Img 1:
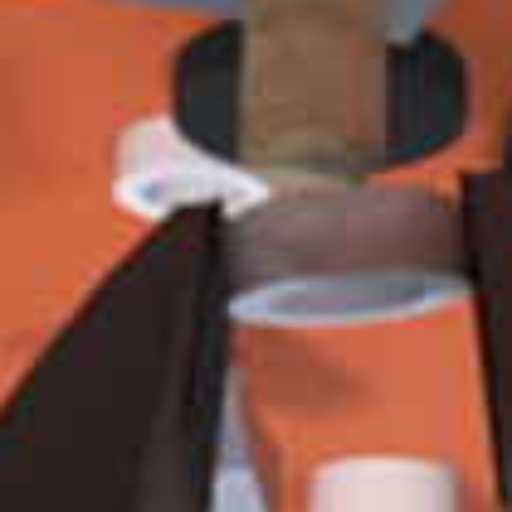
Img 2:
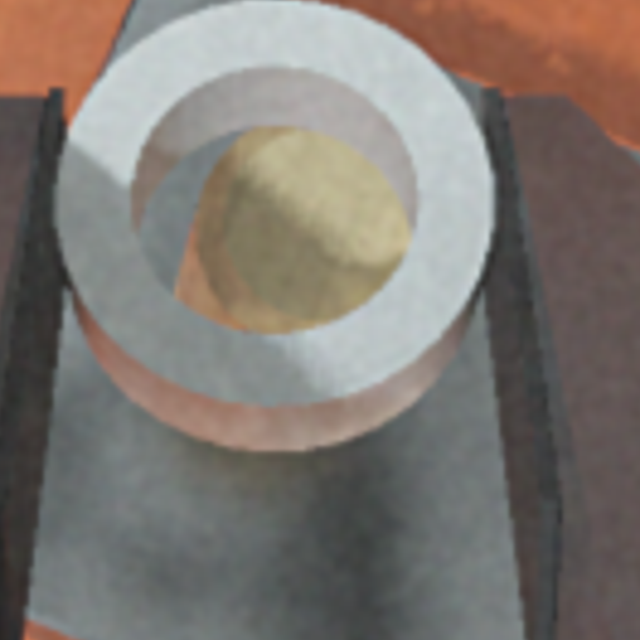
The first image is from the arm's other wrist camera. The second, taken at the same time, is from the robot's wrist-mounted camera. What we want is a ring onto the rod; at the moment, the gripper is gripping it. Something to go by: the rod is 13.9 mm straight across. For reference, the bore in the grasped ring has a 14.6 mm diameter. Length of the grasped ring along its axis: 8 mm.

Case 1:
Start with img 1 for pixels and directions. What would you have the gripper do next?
Tilt the ring's tail end 6° to the left and 6° nearer to the camera, pivoting on its leading end. Shift the ring 3 mm to the left and 3 mm further from the camera. Then slide it straight on.

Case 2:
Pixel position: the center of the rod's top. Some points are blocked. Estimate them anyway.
[311, 173]

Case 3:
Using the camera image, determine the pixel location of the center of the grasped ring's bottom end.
[341, 216]

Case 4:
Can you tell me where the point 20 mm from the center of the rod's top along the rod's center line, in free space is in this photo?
[308, 374]

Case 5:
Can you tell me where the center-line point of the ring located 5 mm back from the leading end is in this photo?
[346, 268]

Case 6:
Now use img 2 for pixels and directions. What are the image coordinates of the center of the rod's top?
[322, 224]

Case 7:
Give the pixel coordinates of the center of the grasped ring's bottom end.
[274, 252]

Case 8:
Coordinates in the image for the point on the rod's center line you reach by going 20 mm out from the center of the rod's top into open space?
[365, 123]

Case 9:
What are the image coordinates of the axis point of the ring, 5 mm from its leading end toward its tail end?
[274, 218]

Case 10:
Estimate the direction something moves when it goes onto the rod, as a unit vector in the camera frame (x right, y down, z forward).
[-0.09, 0.25, 0.96]

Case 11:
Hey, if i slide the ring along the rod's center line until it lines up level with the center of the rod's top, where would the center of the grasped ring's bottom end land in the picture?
[264, 277]

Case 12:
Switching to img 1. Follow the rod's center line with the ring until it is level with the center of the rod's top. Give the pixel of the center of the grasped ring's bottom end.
[342, 160]
